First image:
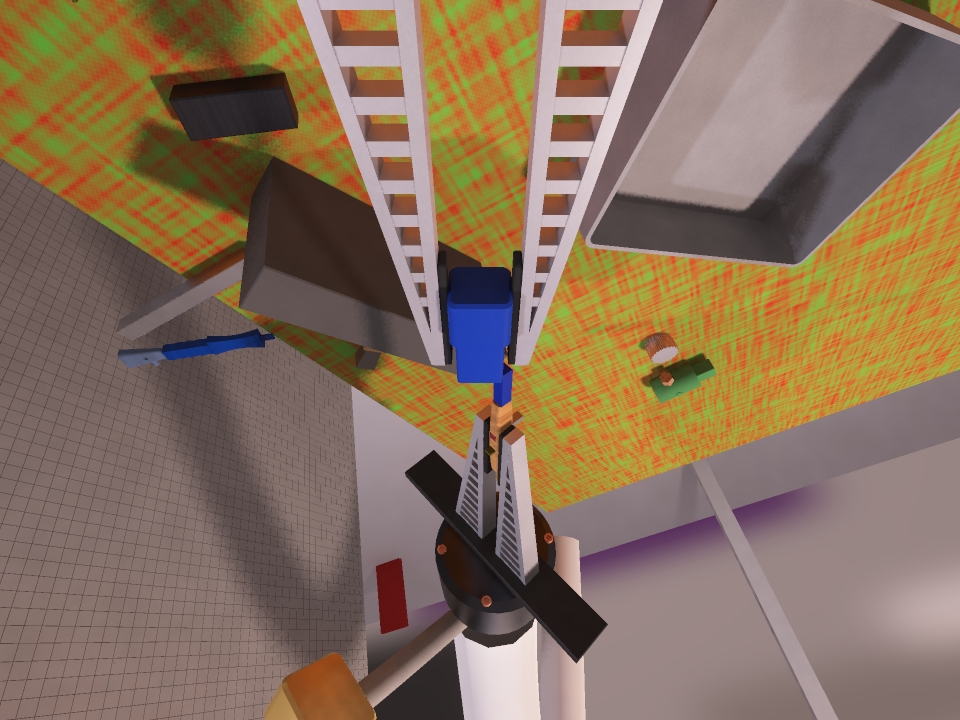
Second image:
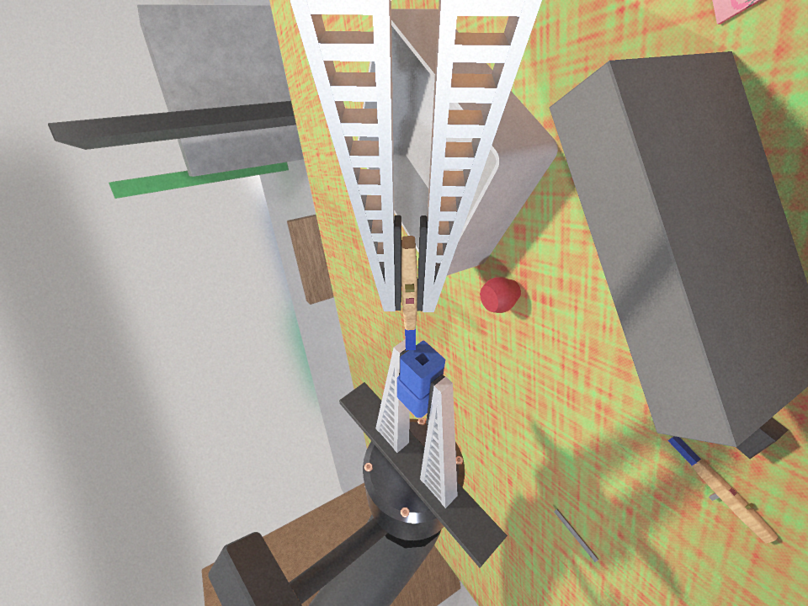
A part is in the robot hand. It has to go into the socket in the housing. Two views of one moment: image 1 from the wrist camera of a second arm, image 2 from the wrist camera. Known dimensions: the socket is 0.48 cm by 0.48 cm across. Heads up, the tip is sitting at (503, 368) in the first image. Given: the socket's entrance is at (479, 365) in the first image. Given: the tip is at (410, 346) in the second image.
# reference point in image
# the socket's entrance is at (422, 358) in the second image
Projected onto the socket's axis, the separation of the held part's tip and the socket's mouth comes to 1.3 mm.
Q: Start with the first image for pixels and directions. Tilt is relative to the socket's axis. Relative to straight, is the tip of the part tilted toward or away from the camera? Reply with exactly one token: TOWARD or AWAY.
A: AWAY

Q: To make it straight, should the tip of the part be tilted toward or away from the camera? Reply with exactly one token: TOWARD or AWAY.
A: TOWARD
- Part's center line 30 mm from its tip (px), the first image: (501, 426)
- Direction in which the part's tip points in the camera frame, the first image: [-0.01, -0.69, -0.72]
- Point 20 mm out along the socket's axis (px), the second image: (425, 328)
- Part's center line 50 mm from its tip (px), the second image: (408, 257)
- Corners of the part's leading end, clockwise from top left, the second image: (405, 342), (415, 341), (415, 350), (405, 350)
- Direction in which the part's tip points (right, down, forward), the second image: [0.02, 0.65, 0.76]
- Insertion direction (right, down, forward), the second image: [-0.01, 0.66, 0.75]
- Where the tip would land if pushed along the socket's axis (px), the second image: (410, 348)
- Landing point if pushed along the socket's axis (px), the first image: (503, 366)

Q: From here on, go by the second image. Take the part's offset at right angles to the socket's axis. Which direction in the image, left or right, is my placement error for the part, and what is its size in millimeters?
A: Left, 5 mm

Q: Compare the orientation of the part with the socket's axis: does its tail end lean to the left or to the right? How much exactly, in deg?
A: Left, 1.9 degrees

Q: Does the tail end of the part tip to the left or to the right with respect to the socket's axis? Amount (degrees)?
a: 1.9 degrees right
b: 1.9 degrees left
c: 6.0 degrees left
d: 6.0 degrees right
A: b
